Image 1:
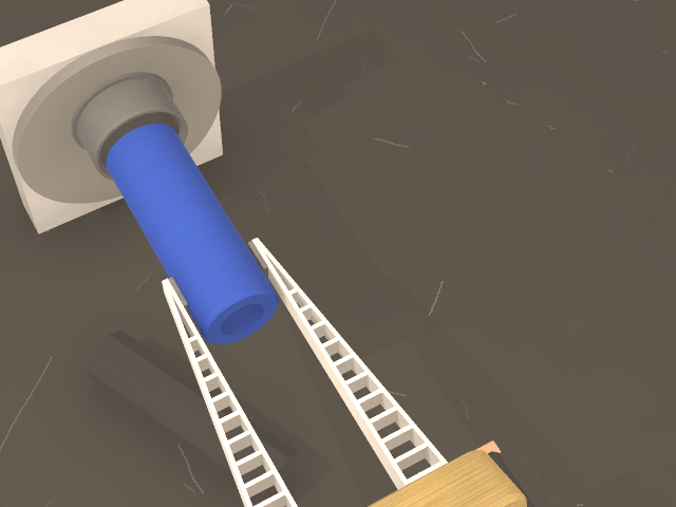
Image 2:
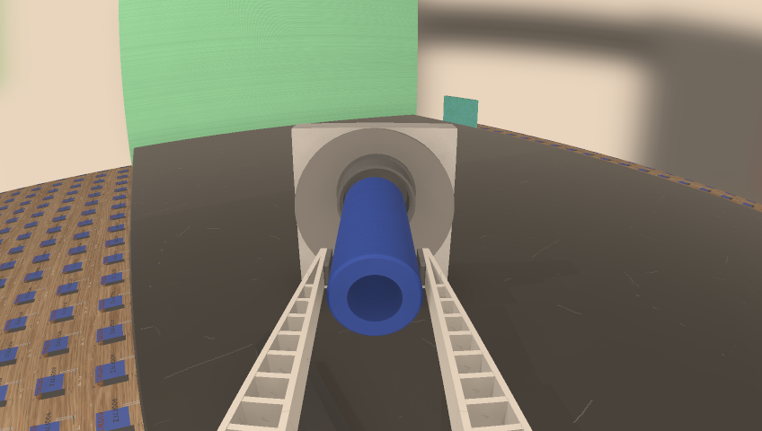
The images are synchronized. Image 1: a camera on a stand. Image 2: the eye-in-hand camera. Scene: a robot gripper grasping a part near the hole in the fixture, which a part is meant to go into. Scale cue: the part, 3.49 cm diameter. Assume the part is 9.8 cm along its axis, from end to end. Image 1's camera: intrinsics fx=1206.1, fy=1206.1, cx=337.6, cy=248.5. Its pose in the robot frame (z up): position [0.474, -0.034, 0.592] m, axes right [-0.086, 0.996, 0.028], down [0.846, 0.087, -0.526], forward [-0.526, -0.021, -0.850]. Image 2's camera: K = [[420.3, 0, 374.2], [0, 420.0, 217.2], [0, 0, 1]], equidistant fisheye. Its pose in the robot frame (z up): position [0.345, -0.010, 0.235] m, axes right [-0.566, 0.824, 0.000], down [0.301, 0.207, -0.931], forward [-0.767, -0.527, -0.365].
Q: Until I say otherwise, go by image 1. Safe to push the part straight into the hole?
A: Yes. It's lined up and straight, so guide it straight in.
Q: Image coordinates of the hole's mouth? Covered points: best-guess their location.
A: (142, 146)
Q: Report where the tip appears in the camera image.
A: (142, 151)
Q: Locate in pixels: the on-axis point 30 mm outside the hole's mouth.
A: (171, 194)
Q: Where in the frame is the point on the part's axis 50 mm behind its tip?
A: (191, 233)
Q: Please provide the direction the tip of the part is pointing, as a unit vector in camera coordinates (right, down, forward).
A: [-0.50, -0.74, 0.45]
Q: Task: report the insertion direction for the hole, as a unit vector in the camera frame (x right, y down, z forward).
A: [-0.49, -0.75, 0.45]
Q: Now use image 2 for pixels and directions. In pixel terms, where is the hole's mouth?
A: (376, 204)
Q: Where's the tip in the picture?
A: (374, 206)
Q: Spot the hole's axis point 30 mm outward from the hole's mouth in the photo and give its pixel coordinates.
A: (376, 224)
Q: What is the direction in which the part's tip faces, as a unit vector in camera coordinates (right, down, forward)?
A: [0.00, -0.36, 0.93]
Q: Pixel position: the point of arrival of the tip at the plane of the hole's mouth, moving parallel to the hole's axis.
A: (374, 205)
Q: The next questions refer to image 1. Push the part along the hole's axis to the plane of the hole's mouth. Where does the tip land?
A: (140, 148)
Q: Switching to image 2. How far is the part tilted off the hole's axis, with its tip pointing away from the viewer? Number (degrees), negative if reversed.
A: 0.3
